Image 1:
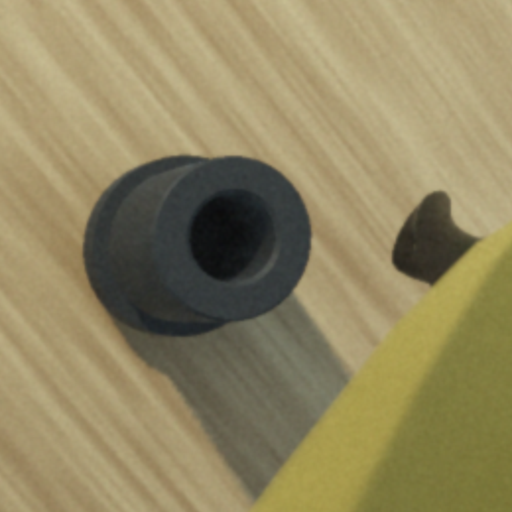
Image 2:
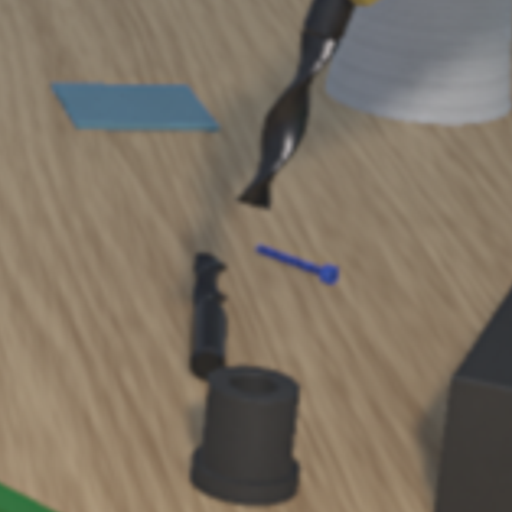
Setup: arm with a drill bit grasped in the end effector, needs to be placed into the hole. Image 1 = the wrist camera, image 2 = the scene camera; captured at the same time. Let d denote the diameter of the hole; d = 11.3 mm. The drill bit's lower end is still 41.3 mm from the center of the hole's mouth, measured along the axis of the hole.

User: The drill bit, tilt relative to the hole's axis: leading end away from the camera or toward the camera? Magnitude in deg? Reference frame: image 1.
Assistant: 12 degrees away
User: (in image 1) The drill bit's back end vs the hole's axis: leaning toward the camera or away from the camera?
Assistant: Toward
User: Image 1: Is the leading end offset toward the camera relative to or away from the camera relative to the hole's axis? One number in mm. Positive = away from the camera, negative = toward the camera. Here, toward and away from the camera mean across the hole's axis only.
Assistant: 6
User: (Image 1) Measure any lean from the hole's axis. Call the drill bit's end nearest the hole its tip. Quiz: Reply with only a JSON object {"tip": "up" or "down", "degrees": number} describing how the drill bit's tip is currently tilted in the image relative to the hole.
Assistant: {"tip": "up", "degrees": 11}
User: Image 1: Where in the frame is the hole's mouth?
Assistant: (234, 237)
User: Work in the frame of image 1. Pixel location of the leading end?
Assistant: (421, 231)
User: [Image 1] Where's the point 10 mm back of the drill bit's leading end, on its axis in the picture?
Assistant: (448, 247)
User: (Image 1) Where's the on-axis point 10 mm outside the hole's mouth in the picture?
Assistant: (263, 233)
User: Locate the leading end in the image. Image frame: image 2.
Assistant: (253, 204)
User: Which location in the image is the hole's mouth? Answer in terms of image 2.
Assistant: (254, 382)
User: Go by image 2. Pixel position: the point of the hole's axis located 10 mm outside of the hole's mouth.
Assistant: (258, 341)
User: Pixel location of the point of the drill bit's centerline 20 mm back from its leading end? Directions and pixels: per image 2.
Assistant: (285, 123)
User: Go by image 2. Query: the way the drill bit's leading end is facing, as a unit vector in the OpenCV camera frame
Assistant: [-0.33, 0.92, 0.23]
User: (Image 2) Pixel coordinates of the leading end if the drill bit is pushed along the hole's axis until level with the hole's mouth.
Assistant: (235, 373)
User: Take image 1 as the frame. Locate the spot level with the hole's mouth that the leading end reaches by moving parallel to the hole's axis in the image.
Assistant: (277, 248)
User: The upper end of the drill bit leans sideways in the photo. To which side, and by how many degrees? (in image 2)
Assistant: Right, 15°
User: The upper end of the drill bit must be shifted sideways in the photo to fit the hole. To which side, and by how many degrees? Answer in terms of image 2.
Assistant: Left, 15°
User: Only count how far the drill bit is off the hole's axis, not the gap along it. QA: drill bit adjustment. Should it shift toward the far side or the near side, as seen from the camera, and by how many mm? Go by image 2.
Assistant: Near side, 4 mm
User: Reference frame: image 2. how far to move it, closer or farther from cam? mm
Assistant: closer, 4 mm
